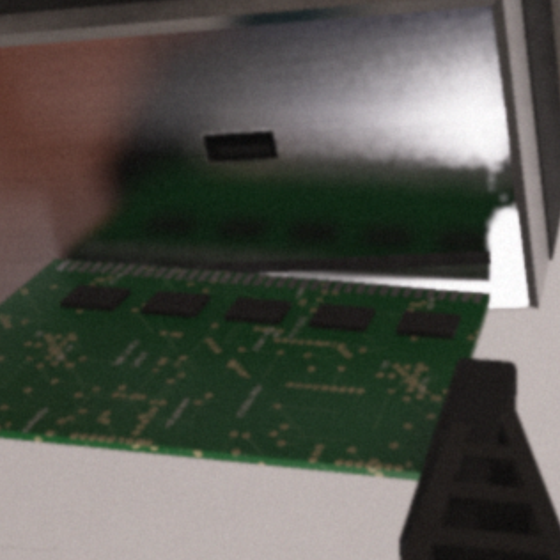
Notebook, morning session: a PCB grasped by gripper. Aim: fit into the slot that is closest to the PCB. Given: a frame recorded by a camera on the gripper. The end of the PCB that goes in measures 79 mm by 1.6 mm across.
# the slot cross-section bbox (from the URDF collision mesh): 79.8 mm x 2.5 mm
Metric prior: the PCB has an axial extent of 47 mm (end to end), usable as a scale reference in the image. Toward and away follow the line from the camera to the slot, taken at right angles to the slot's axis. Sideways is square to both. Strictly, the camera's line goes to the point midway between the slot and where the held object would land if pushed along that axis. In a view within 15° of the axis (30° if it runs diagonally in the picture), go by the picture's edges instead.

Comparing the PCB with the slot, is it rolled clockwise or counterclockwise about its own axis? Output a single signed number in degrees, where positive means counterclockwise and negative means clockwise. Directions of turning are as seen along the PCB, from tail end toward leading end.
-7
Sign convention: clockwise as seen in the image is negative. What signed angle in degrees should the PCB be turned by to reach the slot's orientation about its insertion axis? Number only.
7
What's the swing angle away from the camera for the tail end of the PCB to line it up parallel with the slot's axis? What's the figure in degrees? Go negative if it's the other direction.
-1
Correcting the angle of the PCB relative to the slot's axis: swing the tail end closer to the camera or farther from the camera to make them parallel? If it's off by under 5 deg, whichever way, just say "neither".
neither
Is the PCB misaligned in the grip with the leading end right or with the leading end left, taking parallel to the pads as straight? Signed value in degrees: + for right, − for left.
1
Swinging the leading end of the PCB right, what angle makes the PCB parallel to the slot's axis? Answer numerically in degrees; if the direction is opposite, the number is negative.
-1
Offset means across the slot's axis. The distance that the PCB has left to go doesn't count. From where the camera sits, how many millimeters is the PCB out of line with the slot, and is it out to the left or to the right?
1.2 mm, to the right
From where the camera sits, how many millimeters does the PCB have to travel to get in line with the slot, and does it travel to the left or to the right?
1.2 mm, to the left
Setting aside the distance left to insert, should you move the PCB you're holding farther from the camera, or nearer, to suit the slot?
Nearer
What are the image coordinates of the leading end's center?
(267, 278)
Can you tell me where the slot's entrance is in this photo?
(267, 267)
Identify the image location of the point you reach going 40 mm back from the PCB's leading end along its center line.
(162, 415)
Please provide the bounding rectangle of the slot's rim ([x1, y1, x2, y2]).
[62, 251, 487, 281]
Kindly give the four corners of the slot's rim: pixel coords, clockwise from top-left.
(62, 269), (485, 251), (487, 264), (65, 281)
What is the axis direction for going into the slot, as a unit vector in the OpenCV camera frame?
[0.13, -0.38, 0.92]
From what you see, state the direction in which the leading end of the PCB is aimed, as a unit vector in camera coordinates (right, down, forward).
[0.15, -0.38, 0.91]
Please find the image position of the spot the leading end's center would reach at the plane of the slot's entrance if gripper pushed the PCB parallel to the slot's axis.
(271, 273)
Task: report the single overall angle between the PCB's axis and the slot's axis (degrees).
1 deg
